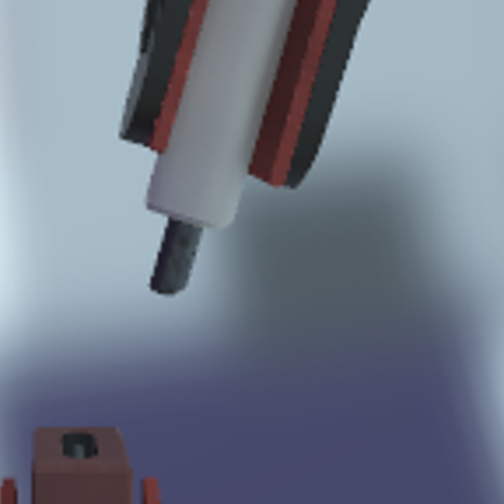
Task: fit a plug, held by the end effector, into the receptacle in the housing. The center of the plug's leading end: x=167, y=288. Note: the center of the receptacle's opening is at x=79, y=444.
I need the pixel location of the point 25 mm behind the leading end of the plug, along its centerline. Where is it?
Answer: x=242, y=30
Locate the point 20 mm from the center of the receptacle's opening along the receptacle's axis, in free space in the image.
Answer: x=78, y=222
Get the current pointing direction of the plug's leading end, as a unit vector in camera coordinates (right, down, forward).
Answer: [-0.28, 0.96, 0.01]
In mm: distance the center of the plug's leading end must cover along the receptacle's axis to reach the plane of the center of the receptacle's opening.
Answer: 14 mm
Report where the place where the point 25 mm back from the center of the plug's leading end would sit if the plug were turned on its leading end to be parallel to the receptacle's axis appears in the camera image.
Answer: x=164, y=22
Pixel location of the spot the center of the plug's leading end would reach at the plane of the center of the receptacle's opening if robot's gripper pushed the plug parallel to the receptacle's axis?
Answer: x=169, y=442
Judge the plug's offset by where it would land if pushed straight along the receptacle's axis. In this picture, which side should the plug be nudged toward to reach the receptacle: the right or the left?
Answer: It should be nudged toward the left.
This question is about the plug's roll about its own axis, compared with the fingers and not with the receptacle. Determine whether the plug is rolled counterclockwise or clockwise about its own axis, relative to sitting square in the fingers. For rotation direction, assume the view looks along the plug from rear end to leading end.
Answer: Clockwise
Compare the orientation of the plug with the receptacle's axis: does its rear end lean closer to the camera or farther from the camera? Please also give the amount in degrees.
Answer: Closer, 5°
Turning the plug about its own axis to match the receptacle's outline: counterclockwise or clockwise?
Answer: Counterclockwise
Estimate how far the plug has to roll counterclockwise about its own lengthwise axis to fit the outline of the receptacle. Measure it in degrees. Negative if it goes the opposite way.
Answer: +18
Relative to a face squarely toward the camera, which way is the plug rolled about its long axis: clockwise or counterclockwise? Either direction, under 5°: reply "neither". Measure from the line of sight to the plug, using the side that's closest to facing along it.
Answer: Clockwise
